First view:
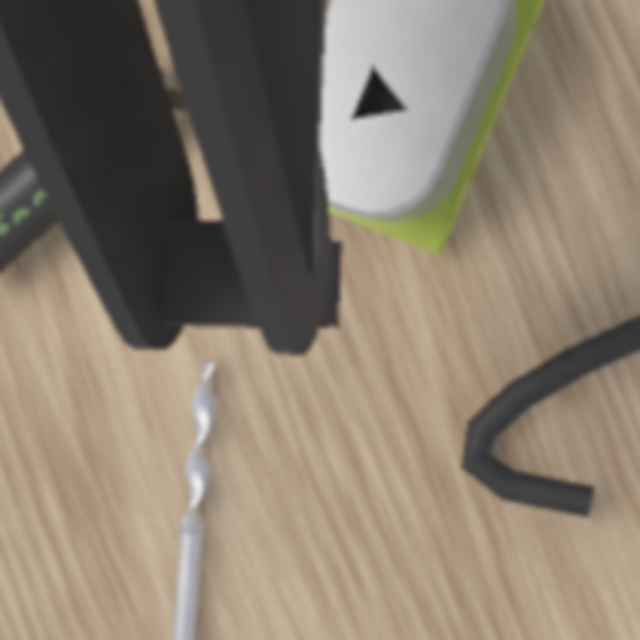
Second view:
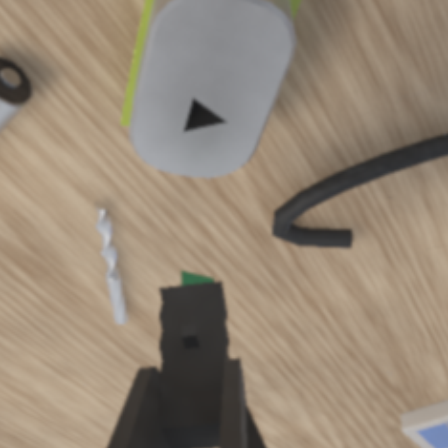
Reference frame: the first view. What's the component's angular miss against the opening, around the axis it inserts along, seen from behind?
20 degrees counterclockwise

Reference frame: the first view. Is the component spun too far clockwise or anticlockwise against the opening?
anticlockwise

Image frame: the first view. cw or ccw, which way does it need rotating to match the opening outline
cw

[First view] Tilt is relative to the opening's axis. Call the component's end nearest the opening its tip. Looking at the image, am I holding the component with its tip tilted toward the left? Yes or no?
Yes

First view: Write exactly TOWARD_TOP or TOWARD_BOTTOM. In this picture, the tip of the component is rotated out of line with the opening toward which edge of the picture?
TOWARD_BOTTOM

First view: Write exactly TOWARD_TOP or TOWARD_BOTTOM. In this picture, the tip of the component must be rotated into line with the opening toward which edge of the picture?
TOWARD_TOP

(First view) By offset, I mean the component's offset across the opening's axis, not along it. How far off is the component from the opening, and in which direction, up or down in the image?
27.9 mm down

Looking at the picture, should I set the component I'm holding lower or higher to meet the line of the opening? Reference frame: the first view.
higher

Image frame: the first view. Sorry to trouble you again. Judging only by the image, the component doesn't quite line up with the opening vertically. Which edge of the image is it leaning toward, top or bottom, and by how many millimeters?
Bottom, 27.9 mm

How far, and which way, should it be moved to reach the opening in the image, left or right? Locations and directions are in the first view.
5.9 mm right
